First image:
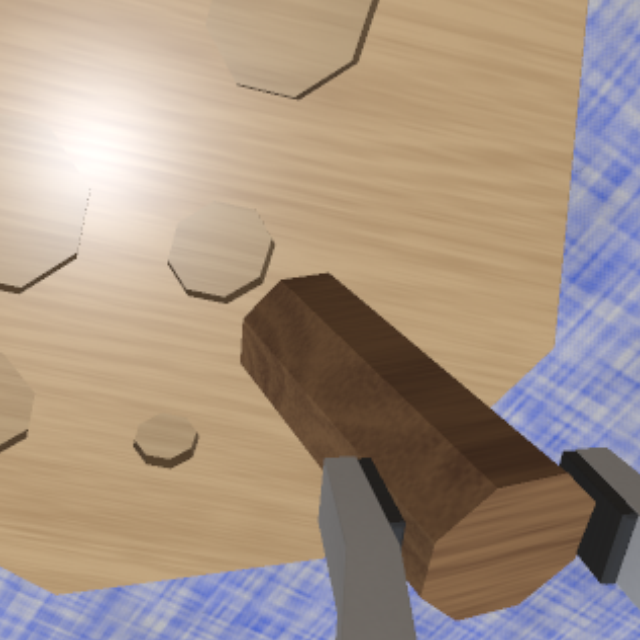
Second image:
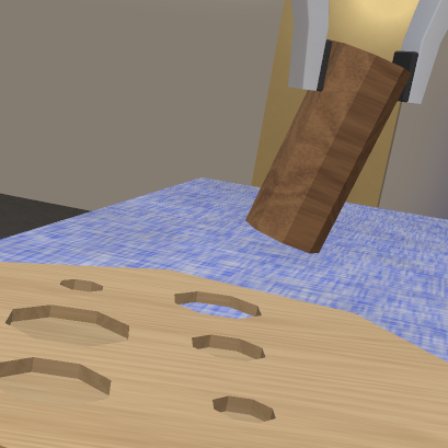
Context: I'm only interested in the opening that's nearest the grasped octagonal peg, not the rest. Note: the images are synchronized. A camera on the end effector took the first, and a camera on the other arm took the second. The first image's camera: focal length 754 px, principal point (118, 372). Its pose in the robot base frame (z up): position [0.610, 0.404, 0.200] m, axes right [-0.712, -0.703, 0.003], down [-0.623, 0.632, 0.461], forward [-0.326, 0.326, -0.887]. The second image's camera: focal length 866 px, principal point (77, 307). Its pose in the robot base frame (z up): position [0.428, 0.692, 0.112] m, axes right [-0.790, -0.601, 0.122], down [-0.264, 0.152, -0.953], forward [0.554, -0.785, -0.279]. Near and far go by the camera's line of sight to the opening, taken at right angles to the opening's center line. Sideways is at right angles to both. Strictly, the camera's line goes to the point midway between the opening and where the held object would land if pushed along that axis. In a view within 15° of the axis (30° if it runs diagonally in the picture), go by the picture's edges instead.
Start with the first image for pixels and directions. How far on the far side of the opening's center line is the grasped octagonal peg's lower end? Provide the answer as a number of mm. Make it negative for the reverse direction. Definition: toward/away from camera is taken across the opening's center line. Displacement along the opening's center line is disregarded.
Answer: 7.0
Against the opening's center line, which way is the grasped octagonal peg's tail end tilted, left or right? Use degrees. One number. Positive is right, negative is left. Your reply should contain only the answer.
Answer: 10.9
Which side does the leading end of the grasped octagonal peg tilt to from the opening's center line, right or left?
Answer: left
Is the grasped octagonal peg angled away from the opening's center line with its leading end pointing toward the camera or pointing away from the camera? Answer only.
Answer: toward
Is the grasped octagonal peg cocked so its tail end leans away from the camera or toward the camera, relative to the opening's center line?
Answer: away
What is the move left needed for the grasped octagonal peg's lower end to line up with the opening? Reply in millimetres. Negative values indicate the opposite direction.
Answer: 8.3
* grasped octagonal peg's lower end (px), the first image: (298, 331)
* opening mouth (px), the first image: (221, 254)
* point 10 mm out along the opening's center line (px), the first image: (226, 267)
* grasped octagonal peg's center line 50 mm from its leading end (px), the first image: (453, 493)
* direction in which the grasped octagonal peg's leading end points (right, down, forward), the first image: [-0.26, -0.51, 0.82]
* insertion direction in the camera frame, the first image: [0.00, -0.46, 0.89]
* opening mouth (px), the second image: (228, 347)
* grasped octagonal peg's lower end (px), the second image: (281, 236)
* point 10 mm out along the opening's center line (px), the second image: (233, 319)
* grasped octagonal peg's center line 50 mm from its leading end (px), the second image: (353, 93)
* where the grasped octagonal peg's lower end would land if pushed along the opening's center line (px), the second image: (259, 352)
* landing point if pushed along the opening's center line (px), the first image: (263, 263)
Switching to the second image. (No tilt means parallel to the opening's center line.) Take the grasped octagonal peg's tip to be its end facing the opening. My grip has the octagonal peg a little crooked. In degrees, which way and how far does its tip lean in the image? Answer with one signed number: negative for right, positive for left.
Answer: 15.3°
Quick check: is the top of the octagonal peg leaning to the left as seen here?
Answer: No.
